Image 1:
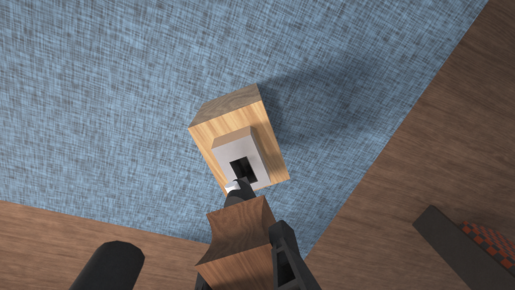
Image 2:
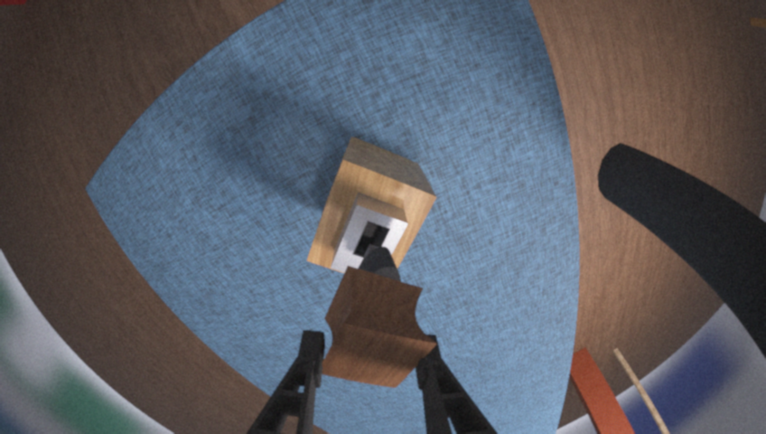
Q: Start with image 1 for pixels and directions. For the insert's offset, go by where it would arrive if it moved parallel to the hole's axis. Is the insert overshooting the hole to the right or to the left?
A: right
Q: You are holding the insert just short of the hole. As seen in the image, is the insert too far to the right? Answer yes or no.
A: Yes
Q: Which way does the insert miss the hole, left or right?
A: right
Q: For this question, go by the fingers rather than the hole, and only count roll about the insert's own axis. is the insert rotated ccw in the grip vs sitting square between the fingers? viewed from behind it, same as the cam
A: no
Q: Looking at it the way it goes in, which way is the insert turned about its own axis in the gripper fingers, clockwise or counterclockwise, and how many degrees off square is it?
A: 18° clockwise
